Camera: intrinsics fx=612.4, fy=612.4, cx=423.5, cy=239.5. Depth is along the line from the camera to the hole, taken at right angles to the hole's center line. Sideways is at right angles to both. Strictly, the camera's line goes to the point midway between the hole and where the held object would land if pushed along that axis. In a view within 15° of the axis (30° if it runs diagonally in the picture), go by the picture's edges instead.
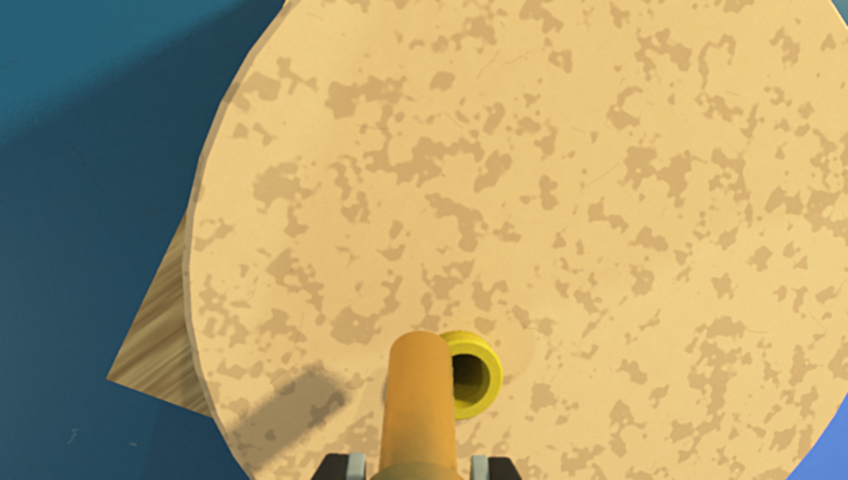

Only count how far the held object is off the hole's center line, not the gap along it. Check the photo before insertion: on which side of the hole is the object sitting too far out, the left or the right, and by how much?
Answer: The left, 3.4 mm

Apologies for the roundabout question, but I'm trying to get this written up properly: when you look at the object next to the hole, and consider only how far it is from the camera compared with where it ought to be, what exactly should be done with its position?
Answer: Move it farther from the camera

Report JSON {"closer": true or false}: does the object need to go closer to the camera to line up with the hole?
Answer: {"closer": false}

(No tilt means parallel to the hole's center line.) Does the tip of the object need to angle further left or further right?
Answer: Further left

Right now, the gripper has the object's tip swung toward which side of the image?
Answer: Right

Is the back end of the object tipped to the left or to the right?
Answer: left

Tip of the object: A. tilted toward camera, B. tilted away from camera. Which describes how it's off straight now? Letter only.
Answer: A

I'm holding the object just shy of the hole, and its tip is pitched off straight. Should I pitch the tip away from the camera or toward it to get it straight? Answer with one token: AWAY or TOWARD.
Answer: AWAY

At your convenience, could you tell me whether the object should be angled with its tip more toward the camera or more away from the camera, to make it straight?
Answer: Away
